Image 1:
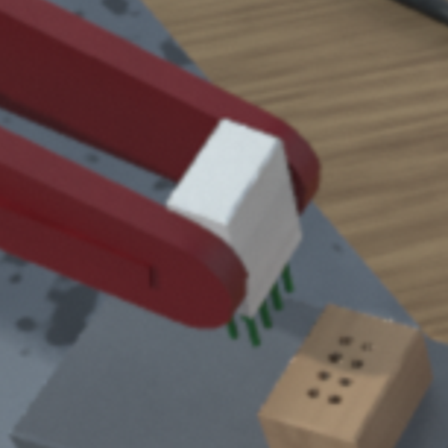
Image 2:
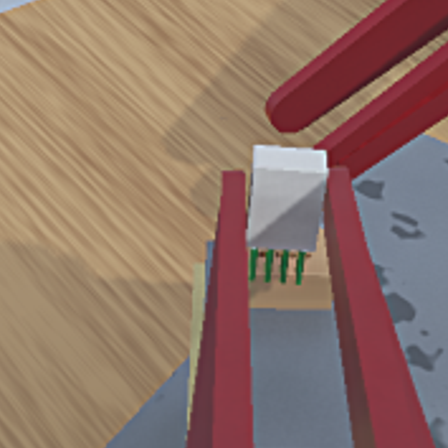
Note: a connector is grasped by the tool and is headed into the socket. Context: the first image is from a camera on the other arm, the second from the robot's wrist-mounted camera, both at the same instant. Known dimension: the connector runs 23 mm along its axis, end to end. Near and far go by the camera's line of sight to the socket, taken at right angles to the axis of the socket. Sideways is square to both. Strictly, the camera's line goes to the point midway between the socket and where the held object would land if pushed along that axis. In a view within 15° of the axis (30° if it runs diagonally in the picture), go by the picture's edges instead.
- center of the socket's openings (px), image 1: (340, 369)
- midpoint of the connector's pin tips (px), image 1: (262, 312)
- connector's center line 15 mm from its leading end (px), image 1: (238, 224)
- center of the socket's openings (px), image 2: (285, 249)
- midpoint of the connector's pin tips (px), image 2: (274, 276)
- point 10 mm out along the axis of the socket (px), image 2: (287, 206)
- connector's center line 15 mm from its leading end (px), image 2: (284, 201)
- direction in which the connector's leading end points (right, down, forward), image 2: [-0.10, 0.83, 0.55]
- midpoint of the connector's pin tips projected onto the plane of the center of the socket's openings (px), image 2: (274, 290)
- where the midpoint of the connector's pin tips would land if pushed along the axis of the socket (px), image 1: (268, 332)
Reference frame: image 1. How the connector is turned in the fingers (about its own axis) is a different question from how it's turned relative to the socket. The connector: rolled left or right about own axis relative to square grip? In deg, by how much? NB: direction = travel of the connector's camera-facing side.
1° left
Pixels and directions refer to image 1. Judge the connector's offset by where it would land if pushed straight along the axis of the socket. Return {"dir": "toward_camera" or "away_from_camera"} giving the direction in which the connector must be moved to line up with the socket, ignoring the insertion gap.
{"dir": "toward_camera"}
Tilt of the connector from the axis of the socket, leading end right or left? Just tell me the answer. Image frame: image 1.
left
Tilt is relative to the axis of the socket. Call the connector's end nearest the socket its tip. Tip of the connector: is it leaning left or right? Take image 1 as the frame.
Left.
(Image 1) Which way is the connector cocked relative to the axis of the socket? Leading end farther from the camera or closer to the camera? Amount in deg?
7° farther
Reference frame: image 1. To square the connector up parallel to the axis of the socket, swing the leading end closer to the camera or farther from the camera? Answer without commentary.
closer
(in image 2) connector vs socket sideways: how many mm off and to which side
1 mm, left
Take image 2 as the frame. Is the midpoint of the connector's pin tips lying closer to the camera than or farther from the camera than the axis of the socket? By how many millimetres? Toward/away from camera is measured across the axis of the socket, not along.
10 mm closer
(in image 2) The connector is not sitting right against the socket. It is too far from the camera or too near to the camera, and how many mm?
Too near to the camera, by 10 mm.
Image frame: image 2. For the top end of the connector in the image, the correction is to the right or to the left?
left
